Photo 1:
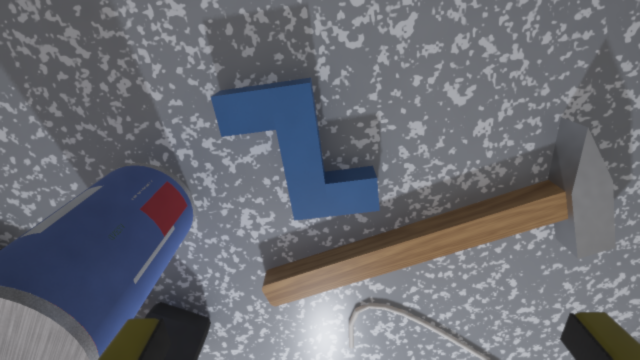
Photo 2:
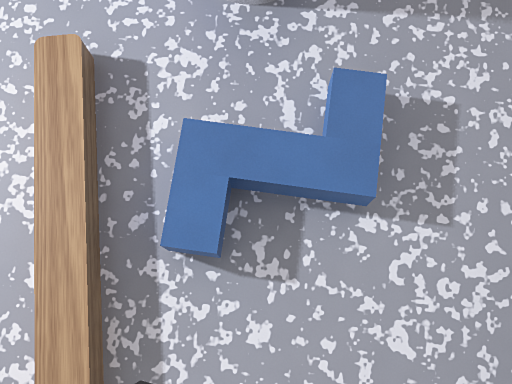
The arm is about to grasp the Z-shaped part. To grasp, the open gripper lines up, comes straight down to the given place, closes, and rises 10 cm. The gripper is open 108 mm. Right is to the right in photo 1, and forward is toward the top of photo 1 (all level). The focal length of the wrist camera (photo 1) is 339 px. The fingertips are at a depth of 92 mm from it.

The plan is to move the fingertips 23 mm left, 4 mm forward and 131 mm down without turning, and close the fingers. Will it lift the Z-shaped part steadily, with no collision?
Yes

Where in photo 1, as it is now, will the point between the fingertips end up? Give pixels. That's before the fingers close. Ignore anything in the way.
[303, 150]

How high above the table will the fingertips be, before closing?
14 mm
